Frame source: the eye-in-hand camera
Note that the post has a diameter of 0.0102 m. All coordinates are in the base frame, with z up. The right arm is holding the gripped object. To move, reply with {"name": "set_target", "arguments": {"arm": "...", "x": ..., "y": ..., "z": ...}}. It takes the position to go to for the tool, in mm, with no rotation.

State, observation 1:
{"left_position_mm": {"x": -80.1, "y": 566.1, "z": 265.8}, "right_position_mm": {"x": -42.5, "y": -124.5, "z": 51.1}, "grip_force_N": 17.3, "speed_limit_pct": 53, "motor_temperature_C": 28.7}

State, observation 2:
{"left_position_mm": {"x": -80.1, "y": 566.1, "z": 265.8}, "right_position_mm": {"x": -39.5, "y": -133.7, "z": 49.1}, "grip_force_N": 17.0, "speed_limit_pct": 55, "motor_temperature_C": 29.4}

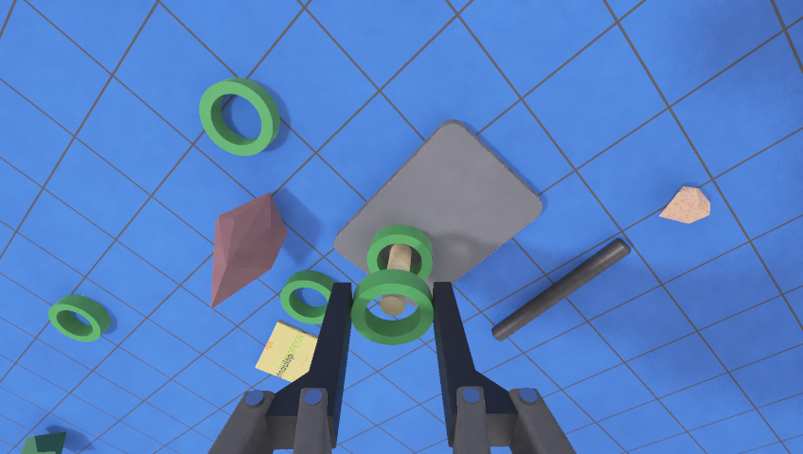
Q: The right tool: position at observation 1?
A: {"x": -42.5, "y": -124.5, "z": 51.1}
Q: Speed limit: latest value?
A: 55%
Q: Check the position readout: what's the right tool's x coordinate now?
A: -39.5
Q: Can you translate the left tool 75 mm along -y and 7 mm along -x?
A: {"name": "set_target", "arguments": {"arm": "left", "x": -87.1, "y": 491.1, "z": 265.8}}
